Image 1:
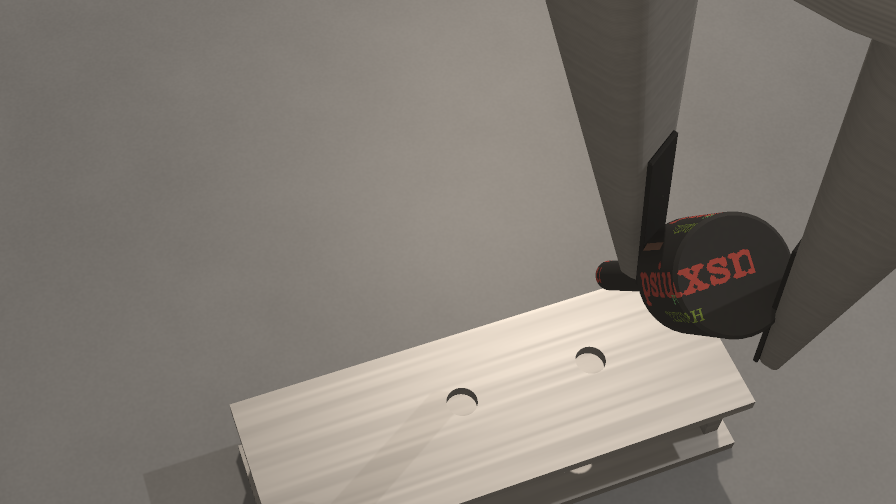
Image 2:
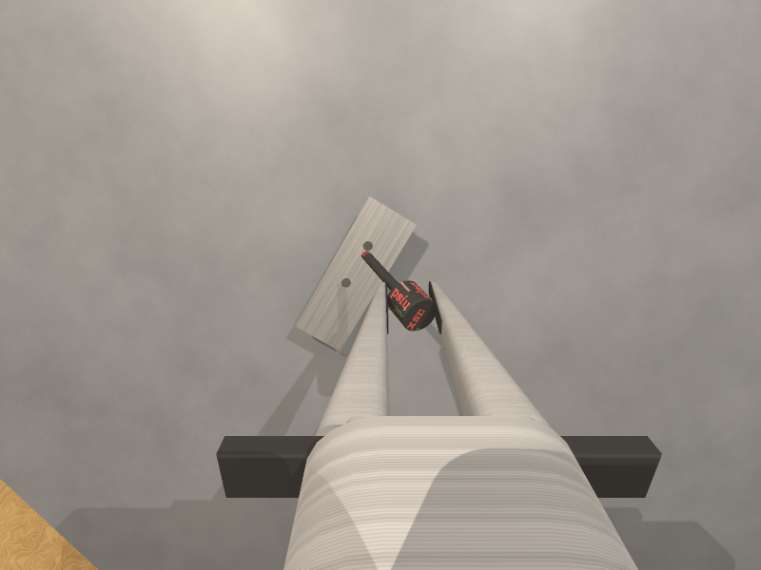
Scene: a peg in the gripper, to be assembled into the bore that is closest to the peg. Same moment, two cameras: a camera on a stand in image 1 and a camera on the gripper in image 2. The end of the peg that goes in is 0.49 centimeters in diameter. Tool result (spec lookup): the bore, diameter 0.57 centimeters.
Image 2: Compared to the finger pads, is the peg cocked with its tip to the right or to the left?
left

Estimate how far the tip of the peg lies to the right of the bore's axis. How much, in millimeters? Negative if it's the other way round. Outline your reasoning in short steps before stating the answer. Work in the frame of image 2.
Tip at [365, 255], bore at [367, 246]
Gap along the axis ≈ 30.8 mm
Pushed straight in, it lands at [367, 248]
Its miss has a component of 0.1 px to the left
Scale that way ≈ 1.71 px/mm
Offset = 0.1 / 1.71 = 0.1 mm
So: -0.1

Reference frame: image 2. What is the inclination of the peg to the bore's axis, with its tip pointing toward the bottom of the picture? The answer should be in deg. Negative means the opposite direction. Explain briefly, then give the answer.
Tip at [365, 255]
50 mm back along its center line: [414, 308]
If it were straight, that would be at [361, 271]
The difference has a component of 41.7 px toward the bottom of the picture
At about 2.44 px/mm, that's 41.7 / 2.44 = 17.1 mm
Its rear end leans asin(17.1 / 50) = 20° that way, so its tip points toward the top of the picture
So: -20

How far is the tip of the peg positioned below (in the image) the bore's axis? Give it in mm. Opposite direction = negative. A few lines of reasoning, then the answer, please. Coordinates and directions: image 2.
Tip at [365, 255], bore at [367, 246]
Gap along the axis ≈ 30.8 mm
Pushed straight in, it lands at [367, 248]
Its miss has a component of 2.5 px toward the bottom of the picture
Scale that way ≈ 1.7 px/mm
Offset = 2.5 / 1.7 = 1.5 mm
So: 1.5
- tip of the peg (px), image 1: [609, 275]
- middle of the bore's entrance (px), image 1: [590, 360]
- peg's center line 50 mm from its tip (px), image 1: [719, 275]
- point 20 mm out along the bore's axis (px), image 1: [605, 303]
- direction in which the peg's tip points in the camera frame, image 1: [-0.16, 0.02, 0.99]
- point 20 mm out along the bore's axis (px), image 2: [366, 249]
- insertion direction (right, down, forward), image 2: [0.00, -0.20, 0.98]
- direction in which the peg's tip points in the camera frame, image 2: [-0.43, -0.50, 0.75]
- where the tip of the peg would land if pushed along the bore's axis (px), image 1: [585, 365]
